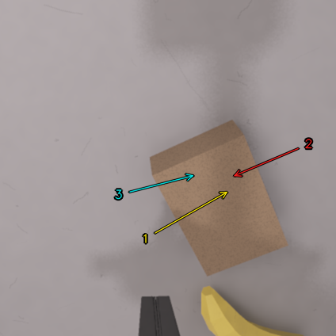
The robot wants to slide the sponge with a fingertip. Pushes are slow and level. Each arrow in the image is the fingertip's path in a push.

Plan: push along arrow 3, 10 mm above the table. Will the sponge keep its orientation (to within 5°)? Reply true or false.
false

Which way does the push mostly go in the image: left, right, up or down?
right

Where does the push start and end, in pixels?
From (129, 192) to (192, 175)
